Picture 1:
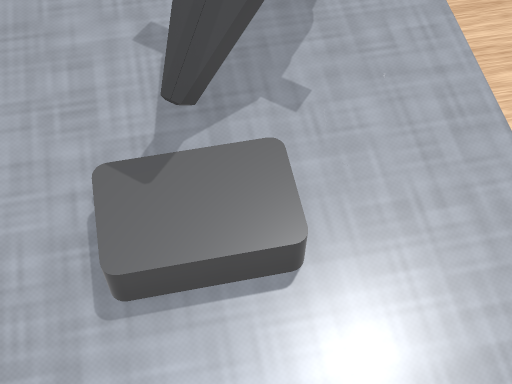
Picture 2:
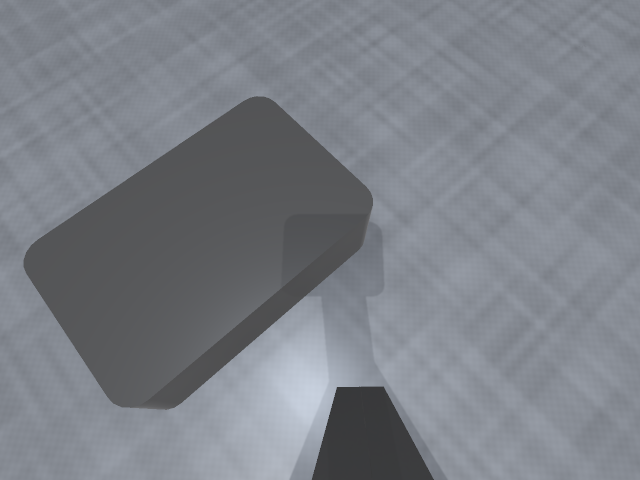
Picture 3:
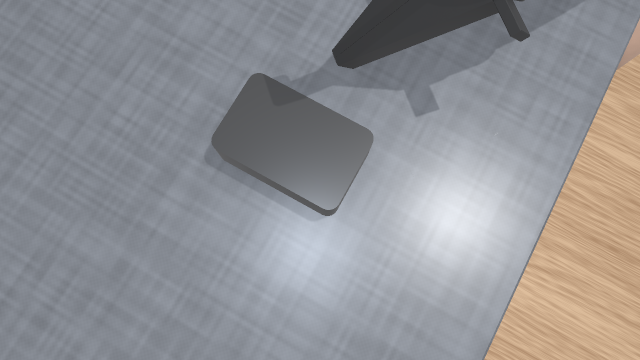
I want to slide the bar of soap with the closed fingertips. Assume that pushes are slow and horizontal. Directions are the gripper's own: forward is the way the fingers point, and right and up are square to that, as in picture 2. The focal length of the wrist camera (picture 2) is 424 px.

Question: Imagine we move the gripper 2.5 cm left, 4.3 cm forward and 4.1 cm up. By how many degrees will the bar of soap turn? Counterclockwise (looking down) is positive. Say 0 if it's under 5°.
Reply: 28

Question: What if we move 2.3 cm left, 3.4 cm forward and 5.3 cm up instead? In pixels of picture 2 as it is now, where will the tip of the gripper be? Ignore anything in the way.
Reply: (275, 182)

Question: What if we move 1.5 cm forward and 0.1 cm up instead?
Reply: (354, 368)
